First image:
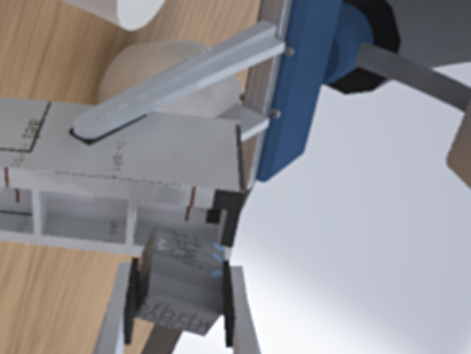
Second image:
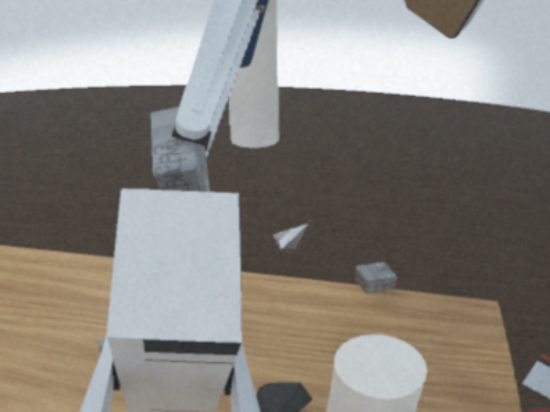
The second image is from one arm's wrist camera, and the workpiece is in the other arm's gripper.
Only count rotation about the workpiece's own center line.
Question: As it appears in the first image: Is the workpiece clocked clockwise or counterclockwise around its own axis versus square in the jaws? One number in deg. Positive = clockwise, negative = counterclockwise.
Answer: 21
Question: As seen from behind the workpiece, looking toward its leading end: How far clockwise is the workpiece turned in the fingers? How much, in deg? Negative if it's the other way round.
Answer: 21
